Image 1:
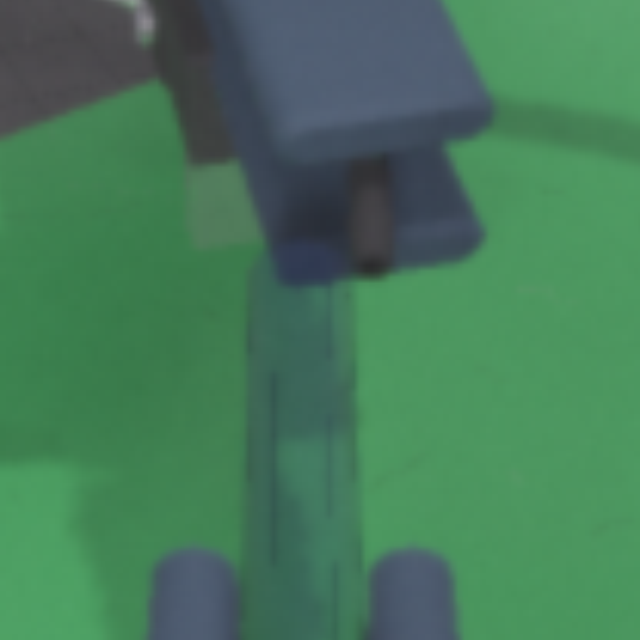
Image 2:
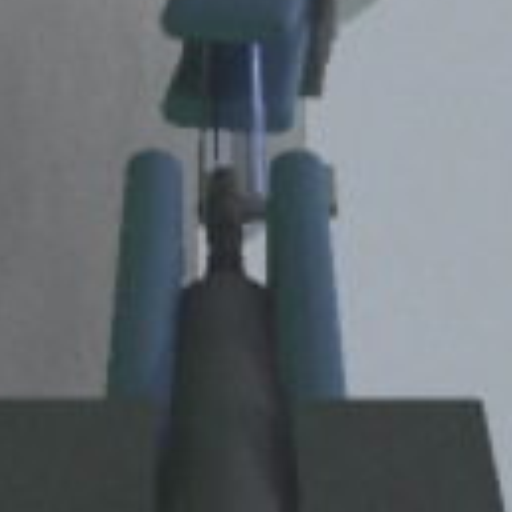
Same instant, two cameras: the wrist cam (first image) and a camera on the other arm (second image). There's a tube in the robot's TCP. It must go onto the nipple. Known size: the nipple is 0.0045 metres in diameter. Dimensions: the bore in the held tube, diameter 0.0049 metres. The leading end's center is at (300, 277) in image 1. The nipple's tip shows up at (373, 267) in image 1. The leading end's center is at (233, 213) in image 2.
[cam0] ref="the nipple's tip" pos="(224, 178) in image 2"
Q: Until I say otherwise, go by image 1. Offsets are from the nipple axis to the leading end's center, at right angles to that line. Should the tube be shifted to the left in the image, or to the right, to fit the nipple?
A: It should be shifted to the right.
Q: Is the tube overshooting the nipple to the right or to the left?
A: left
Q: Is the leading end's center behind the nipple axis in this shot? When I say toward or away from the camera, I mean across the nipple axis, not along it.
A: no
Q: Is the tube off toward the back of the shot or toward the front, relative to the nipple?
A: Toward the front
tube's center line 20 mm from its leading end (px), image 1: (301, 443)
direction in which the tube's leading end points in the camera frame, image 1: [0.00, -0.65, 0.76]
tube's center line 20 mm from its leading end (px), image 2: (232, 134)
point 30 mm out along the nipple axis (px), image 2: (224, 67)
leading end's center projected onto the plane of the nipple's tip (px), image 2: (233, 224)
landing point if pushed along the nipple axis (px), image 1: (300, 258)
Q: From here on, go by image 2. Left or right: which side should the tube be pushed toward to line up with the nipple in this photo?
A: left
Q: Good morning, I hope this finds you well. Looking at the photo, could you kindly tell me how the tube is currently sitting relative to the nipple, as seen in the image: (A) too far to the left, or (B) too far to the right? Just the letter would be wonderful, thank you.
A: B
